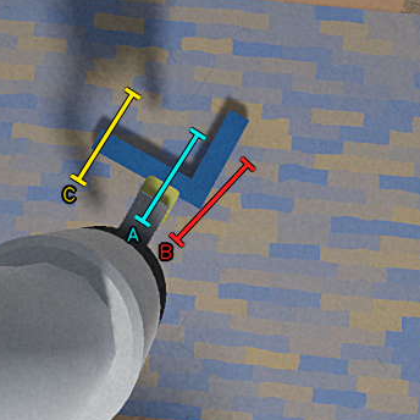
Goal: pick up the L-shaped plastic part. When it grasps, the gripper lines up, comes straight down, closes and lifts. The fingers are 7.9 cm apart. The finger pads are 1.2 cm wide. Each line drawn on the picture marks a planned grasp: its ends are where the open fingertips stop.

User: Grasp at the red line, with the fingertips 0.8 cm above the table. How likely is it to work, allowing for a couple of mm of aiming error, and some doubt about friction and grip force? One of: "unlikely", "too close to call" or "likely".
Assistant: unlikely
